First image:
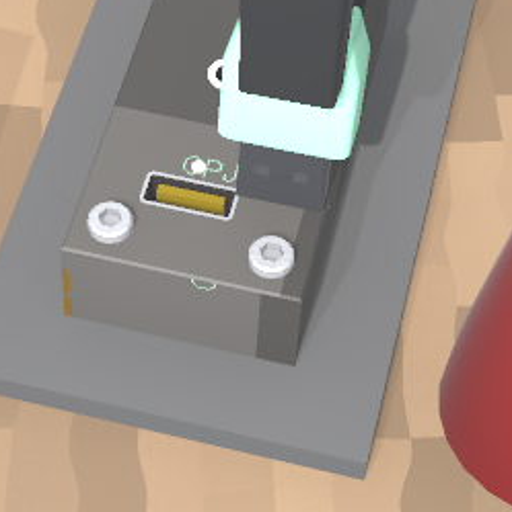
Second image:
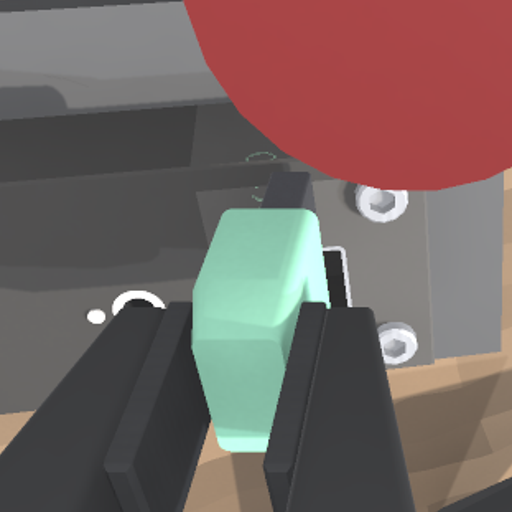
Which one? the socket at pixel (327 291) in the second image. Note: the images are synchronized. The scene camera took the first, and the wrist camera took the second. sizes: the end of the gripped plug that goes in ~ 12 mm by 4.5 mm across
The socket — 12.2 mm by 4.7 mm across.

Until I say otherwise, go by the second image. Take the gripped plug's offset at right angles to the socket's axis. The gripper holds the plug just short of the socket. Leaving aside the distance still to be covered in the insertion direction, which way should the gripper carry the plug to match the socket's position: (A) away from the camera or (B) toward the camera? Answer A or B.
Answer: A

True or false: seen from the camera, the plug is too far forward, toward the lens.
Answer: True

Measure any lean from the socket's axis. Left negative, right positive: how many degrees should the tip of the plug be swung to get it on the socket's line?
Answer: -10°

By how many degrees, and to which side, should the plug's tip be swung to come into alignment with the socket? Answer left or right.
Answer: 10 degrees, left

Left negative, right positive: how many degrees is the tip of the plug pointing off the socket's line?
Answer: 10°

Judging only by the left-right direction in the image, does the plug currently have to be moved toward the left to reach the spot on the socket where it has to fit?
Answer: No

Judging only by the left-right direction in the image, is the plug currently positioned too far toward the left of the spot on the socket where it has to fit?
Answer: Yes
